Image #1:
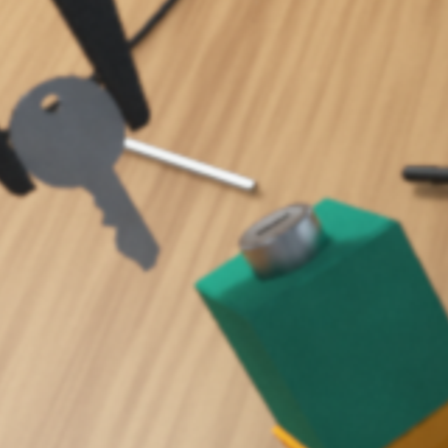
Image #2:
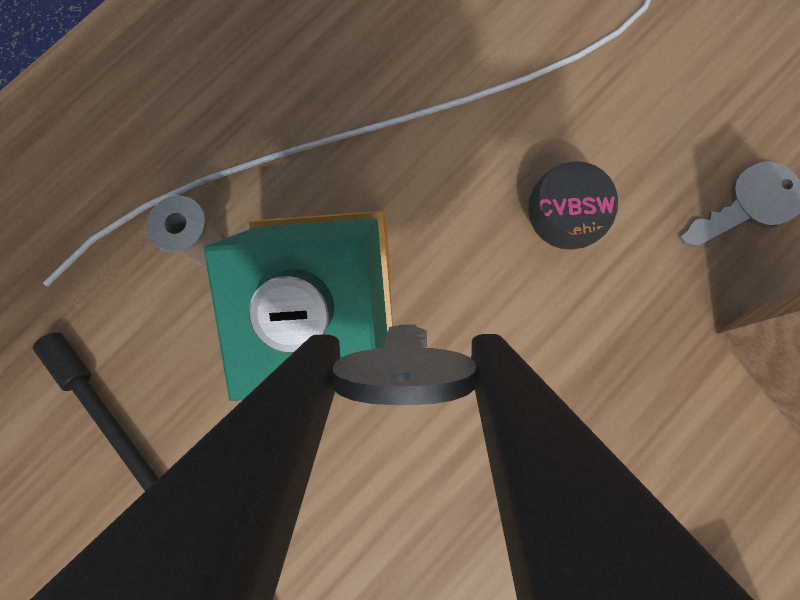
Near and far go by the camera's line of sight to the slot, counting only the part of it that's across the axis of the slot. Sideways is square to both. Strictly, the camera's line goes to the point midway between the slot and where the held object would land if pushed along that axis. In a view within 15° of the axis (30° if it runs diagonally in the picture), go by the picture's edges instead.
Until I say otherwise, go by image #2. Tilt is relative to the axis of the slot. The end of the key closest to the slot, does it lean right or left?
It leans right.
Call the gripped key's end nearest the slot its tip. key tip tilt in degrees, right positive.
3
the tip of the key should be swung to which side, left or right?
left
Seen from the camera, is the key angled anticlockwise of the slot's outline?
No
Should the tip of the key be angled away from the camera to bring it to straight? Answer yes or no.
no
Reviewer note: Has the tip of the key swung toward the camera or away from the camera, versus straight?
The tip has swung 5° away from the camera.
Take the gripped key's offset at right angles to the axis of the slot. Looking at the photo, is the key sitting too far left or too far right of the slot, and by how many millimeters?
Too far right, 27 mm
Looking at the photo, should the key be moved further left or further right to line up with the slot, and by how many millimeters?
Further left, 27 mm
